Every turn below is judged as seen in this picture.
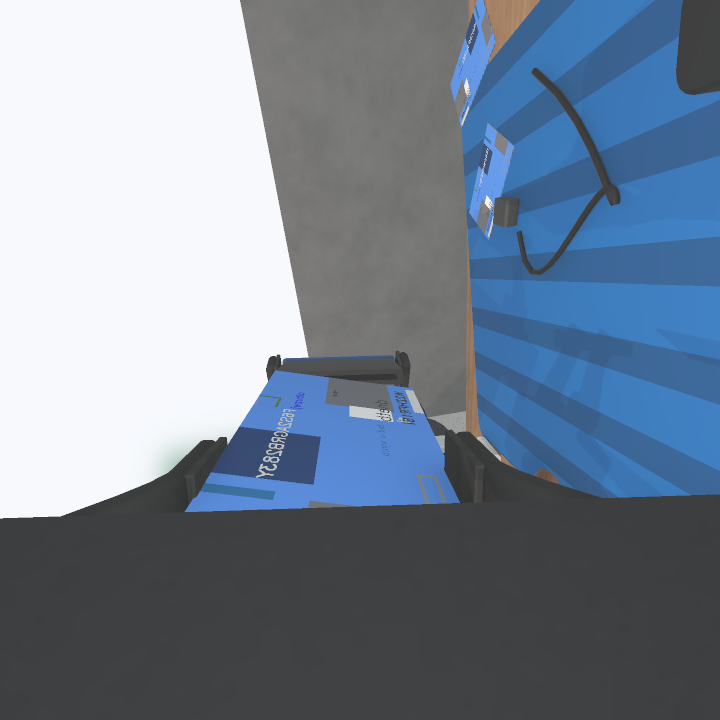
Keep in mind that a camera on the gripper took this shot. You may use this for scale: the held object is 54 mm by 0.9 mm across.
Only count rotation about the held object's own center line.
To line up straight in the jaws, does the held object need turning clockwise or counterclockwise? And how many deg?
9 degrees counterclockwise
